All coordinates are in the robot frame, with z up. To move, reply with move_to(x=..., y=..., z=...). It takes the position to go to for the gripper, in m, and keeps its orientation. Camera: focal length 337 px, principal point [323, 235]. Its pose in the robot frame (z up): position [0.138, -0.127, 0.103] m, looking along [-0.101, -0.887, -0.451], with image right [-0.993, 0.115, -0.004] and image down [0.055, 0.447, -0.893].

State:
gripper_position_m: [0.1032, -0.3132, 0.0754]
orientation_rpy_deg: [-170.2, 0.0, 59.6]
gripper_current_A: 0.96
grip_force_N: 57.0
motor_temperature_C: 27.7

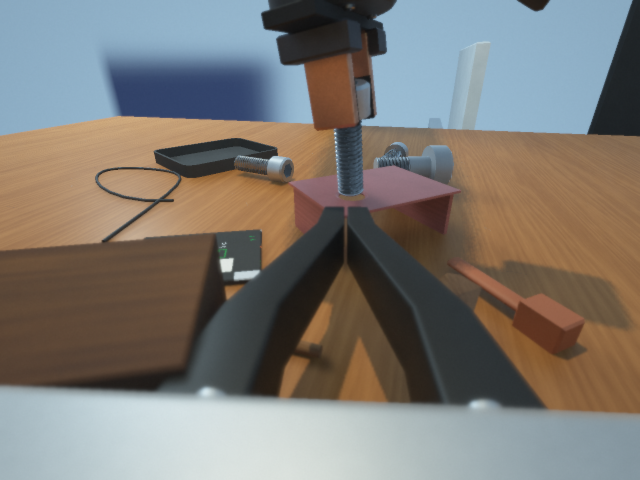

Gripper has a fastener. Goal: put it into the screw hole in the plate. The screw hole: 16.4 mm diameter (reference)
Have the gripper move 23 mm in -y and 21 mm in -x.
move_to(x=0.0822, y=-0.3362, z=0.0754)
